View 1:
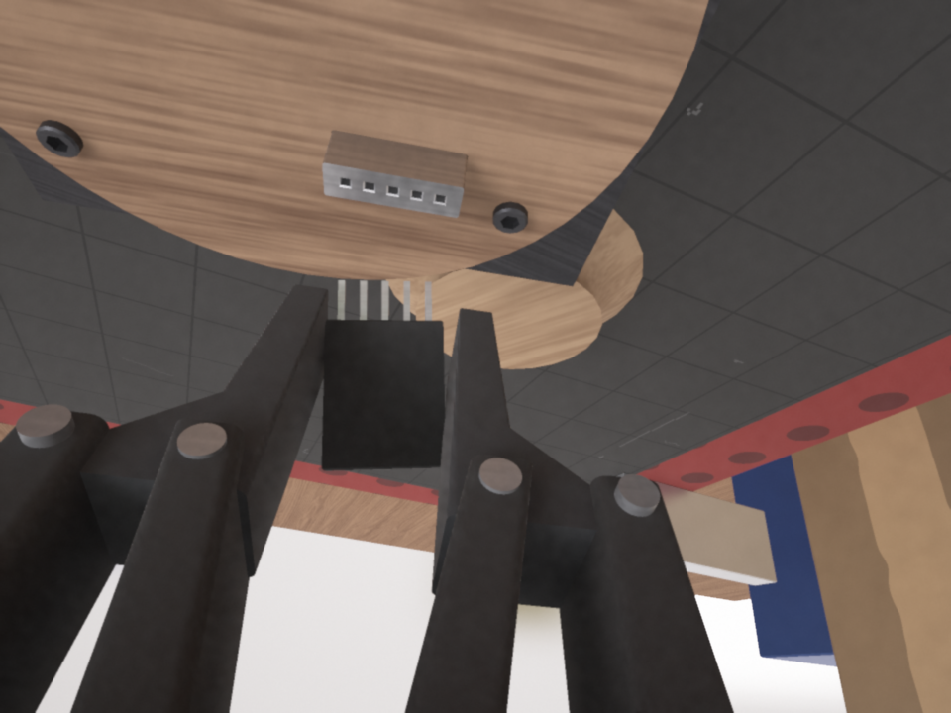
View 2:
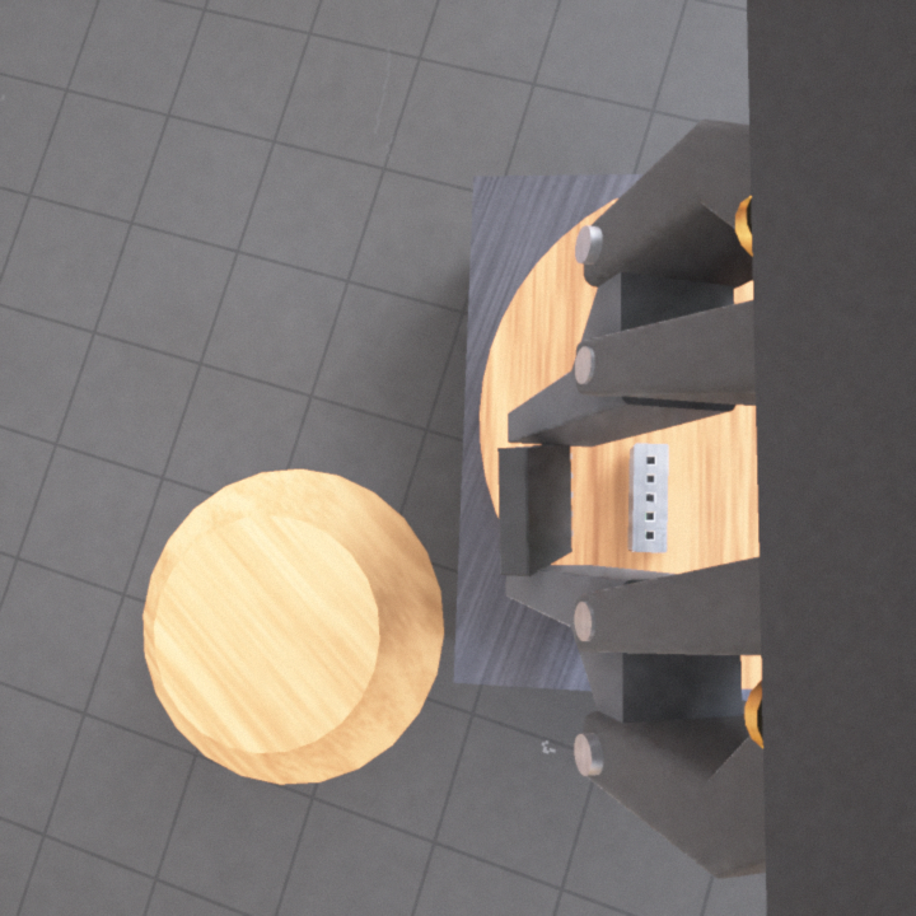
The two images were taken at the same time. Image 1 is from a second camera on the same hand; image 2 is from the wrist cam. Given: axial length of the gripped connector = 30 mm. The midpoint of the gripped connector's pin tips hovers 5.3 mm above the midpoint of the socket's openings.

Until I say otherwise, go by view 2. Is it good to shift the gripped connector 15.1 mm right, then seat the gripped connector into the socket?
No. Swing the gripped connector's rear end 18 degrees right and 8 degrees up in the image, pivoting on its tip. Then make that move, and guide it straight in.
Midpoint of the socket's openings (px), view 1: (393, 191)
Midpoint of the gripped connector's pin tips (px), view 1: (385, 282)
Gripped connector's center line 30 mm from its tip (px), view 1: (384, 467)
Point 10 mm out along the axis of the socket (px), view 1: (382, 243)
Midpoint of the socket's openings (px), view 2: (650, 497)
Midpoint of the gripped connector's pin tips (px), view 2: (570, 494)
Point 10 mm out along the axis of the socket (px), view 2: (659, 494)
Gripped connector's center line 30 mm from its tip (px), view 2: (513, 512)
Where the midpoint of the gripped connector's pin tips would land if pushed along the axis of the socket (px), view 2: (569, 496)
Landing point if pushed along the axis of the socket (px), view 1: (390, 257)

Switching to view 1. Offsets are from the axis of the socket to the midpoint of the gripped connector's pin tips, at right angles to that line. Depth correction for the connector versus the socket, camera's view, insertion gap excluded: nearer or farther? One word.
nearer
